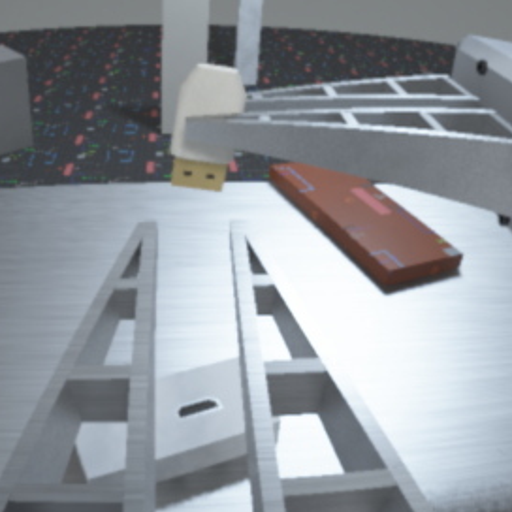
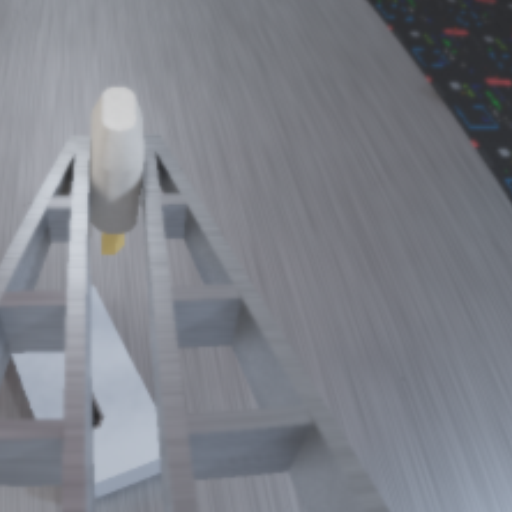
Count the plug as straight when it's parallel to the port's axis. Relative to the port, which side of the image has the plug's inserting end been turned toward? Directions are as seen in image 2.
Left
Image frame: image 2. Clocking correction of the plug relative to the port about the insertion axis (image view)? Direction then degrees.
CCW 21 deg
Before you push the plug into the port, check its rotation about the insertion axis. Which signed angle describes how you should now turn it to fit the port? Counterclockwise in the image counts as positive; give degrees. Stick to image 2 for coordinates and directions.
+21°
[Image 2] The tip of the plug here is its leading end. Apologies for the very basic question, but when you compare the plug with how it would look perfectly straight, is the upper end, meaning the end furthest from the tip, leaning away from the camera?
No
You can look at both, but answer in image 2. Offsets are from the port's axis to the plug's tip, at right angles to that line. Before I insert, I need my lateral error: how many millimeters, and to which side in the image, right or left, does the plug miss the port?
10.0 mm, right
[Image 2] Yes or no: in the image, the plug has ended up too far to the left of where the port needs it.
No
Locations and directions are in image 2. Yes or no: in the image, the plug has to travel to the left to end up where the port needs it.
Yes
